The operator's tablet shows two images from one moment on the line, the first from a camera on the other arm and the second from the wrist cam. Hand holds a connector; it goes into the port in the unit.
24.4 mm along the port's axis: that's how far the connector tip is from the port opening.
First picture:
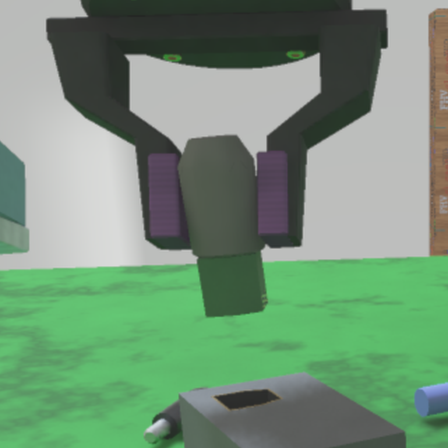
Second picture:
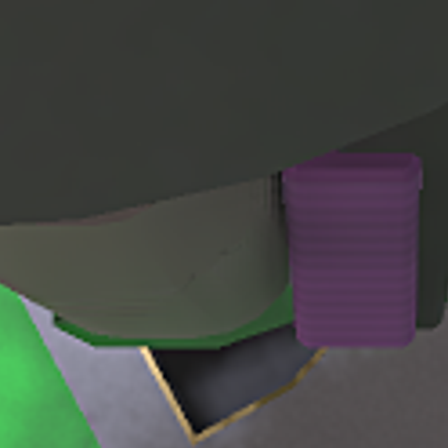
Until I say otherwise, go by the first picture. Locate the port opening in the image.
(248, 398)

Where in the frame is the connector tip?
(238, 309)

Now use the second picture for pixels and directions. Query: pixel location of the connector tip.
(199, 257)

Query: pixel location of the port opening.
(234, 320)

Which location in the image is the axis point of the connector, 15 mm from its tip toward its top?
(164, 223)

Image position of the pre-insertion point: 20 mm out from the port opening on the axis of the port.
(215, 283)

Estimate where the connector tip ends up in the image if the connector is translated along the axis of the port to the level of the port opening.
(224, 305)

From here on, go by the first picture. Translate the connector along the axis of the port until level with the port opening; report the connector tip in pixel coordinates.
(245, 397)

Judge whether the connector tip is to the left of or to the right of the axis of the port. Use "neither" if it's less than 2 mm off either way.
neither

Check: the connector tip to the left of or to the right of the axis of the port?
Left

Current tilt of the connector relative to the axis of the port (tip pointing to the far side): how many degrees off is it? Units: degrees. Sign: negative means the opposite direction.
1

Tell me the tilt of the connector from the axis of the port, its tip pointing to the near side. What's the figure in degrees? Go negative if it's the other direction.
-1

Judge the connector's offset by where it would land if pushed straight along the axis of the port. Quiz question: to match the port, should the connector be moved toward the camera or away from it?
Toward it

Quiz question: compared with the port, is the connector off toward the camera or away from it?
Away from it

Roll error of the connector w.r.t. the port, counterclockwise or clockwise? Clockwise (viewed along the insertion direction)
Clockwise

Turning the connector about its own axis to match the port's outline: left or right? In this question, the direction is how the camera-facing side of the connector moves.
Right

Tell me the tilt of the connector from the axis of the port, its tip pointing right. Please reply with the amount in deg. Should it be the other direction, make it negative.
4

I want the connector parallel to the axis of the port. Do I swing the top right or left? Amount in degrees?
Right, 4 degrees
